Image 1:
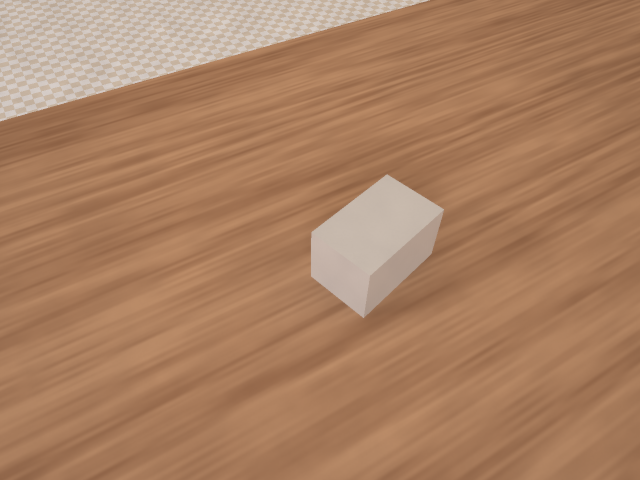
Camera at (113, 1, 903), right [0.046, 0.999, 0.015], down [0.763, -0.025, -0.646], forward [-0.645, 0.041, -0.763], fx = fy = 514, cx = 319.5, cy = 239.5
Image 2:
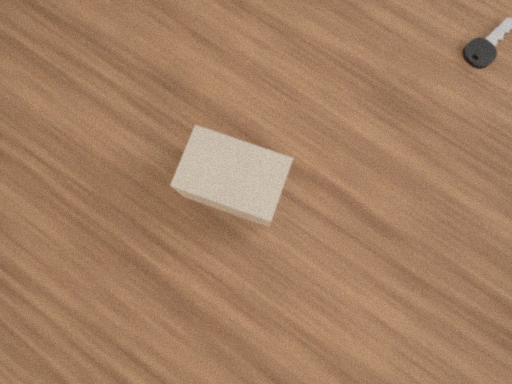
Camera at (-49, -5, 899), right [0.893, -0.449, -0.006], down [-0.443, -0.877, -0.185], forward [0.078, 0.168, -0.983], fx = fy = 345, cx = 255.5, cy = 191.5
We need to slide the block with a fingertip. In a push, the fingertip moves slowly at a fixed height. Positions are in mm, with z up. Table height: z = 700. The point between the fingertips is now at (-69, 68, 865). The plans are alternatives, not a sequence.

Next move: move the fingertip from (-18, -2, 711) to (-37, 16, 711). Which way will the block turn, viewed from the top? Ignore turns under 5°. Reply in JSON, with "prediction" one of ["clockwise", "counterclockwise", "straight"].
{"prediction": "clockwise"}

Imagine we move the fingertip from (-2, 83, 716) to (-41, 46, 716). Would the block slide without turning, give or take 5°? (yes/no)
no

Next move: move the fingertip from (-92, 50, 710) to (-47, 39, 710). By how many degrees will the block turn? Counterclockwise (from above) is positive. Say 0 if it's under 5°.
0

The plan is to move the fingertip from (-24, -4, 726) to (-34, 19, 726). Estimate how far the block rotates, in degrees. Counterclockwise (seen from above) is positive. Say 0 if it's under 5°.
0
